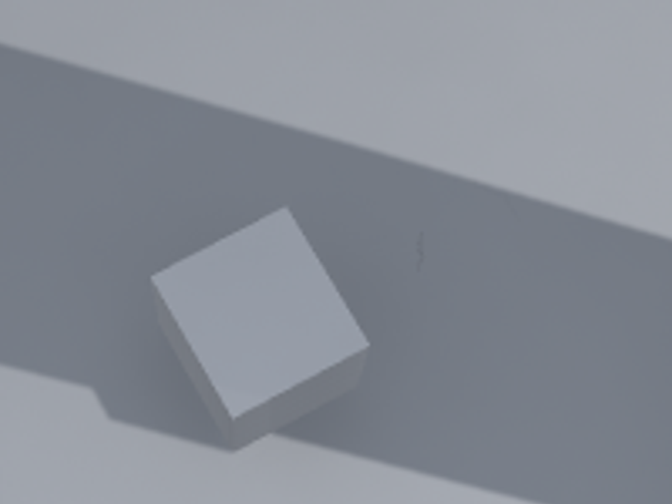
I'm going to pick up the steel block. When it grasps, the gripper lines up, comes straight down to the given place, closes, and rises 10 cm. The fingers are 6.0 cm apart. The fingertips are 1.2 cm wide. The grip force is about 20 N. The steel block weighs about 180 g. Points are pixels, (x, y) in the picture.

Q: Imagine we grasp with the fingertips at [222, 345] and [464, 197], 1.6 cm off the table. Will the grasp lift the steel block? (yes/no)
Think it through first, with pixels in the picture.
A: Way in: a finger hits the steel block at [228, 360].
Answer: no
